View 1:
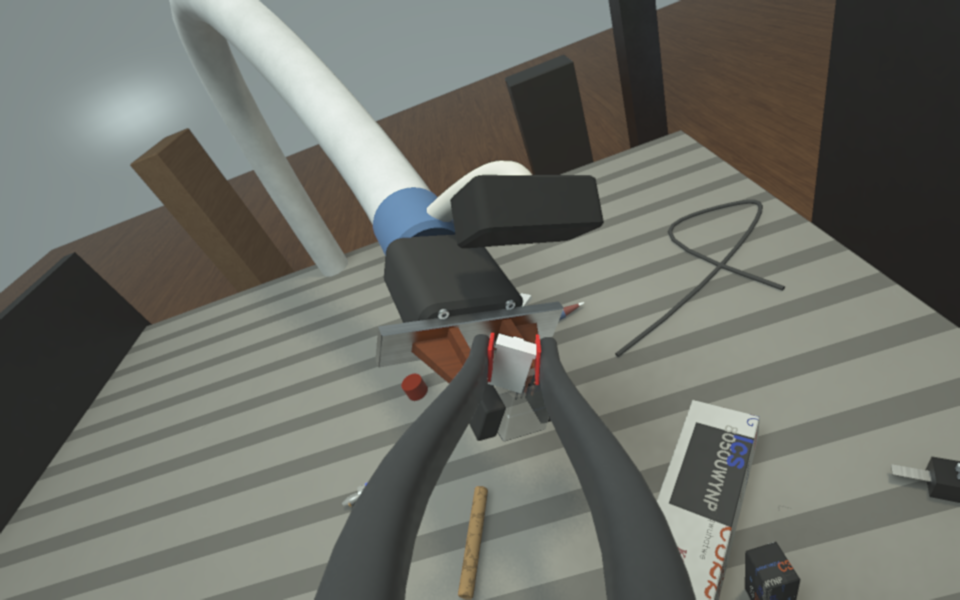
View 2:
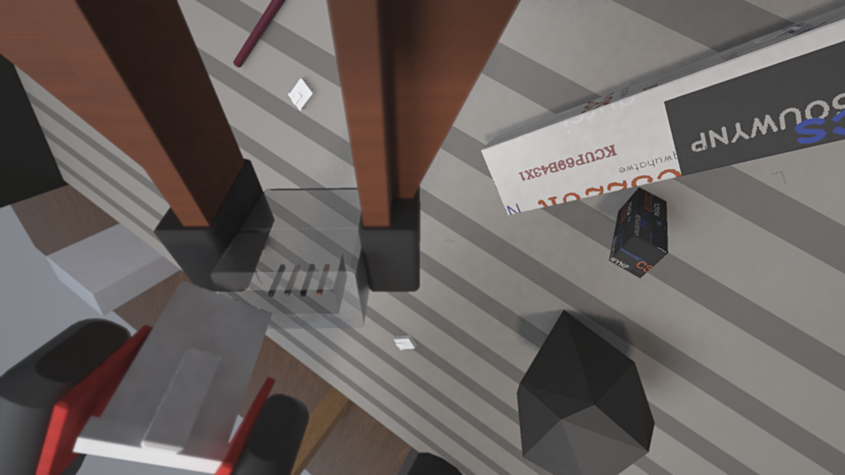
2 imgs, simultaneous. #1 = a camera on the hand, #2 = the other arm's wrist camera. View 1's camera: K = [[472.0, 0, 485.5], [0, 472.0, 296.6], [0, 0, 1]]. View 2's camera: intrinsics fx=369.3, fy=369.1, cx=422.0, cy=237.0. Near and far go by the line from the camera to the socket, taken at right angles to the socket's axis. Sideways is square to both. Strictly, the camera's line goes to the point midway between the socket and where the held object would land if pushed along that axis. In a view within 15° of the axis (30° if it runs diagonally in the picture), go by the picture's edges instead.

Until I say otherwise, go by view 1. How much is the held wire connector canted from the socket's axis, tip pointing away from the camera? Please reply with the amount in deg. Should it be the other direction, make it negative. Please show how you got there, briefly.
If it were straight, the held wire connector would be seen about 50° from end-on
It's seen about 46° from end-on
Its rear end leans 50 - 46 = 4° towards the camera, so its tip points away from the camera
So: 4

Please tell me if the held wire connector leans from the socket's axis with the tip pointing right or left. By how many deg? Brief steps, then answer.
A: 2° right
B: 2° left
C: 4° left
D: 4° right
Tip at [505, 384]
20 mm back along its center line: [517, 345]
If it were straight, that would be at [514, 341]
The difference has a component of 3.7 px right
At about 2.81 px/mm, that's 3.7 / 2.81 = 1.3 mm
Its rear end leans asin(1.3 / 20) = 4° that way, so its tip points left
So: C

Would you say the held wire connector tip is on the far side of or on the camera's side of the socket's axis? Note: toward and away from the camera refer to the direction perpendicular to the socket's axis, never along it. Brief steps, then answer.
View 1: tip at [505, 384], socket at [527, 381]
View 2: tip at [224, 304], socket at [291, 302]
Let g be the gap along the axis, d the offset away from view 1's camera, and s the offset to the right in view 1
s ≈ -8.0 mm
In view 1 it looks -3.1 mm out along the axis: 0.78 g + 0.62 d + 0.02 s = -3.1
In view 2 it looks 3.0 mm out along the axis: 0.78 g - 0.61 d + 0.13 s = 3.0
Solving: g = 0.7 mm, d = -5.7 mm
So: camera's side

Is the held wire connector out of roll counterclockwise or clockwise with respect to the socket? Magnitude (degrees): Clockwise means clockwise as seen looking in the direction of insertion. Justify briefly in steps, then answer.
Across its tip, its midline runs from [489, 379] to [522, 389]
Matched to the socket, that would run from [490, 388] to [520, 381]
So it's rolled about 39° clockwise
So: clockwise, 39°

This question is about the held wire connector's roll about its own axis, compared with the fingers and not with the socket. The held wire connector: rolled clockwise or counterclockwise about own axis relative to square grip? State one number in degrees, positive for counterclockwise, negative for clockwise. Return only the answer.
-8

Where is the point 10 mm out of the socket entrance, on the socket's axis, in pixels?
[532, 361]

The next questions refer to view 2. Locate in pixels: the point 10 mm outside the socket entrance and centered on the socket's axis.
[270, 360]

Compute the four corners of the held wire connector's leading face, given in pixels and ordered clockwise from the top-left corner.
[182, 279], [272, 312], [260, 326], [173, 296]

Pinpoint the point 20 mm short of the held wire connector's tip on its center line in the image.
[155, 453]

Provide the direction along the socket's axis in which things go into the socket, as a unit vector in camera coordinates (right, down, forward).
[0.00, -0.62, 0.78]

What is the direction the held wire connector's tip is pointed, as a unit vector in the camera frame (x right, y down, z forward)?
[0.00, -0.70, 0.72]

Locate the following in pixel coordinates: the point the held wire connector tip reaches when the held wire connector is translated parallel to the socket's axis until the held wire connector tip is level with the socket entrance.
[226, 300]

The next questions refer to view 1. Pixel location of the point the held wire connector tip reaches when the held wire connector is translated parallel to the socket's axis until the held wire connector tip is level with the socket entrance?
[505, 386]

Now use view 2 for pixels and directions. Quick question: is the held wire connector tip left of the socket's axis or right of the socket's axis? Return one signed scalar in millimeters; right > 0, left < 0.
-8.6

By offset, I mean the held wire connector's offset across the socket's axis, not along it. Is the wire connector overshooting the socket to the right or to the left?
left
